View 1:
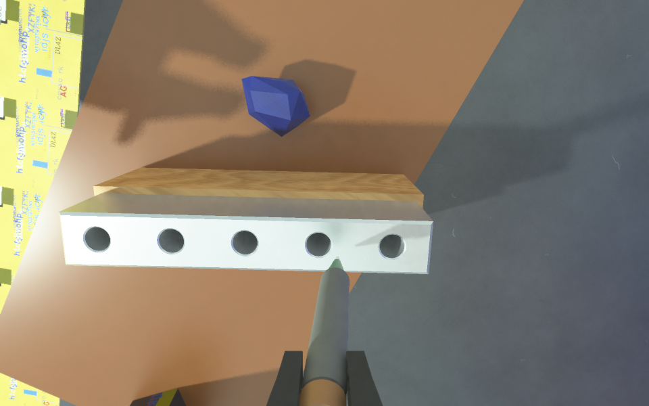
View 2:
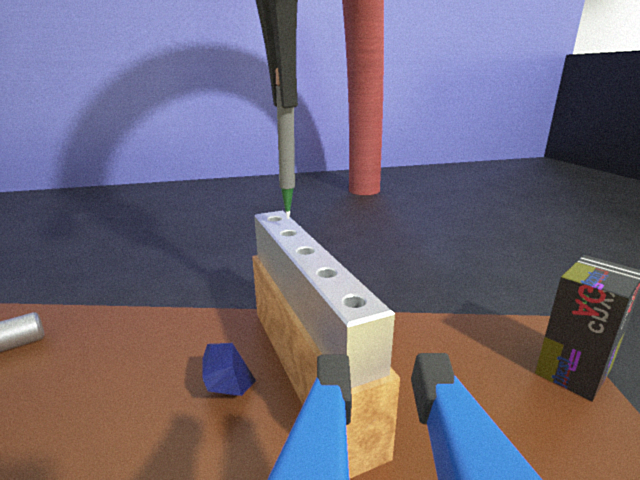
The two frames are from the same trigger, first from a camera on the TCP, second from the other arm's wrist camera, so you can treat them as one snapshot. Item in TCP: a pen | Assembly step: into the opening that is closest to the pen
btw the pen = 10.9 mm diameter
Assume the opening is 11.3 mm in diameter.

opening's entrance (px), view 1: (318, 245)
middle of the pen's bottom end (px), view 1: (337, 257)
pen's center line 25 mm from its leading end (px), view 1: (335, 280)
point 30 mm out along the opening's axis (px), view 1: (317, 271)
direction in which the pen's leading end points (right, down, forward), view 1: [0.07, -0.24, 0.97]
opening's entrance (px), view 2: (288, 233)
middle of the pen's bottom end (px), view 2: (287, 218)
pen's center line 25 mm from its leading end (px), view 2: (287, 186)
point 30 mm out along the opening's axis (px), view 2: (286, 193)
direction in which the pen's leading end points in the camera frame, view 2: [-0.02, 0.89, 0.45]
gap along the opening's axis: 7.8 mm
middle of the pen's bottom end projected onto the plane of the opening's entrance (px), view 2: (288, 228)
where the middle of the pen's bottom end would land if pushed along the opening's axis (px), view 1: (337, 251)
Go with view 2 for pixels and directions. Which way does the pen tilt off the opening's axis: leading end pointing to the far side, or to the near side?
far side
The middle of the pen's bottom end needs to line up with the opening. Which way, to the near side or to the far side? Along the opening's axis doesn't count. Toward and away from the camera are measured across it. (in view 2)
near side
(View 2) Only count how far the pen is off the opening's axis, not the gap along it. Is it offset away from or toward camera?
Away
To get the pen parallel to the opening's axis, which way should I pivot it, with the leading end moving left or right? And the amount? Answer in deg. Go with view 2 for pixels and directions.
right, 1°
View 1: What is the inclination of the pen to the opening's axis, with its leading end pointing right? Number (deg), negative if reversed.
4
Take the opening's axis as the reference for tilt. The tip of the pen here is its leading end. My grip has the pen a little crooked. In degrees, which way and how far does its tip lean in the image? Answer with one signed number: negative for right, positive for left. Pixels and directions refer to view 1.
-4°
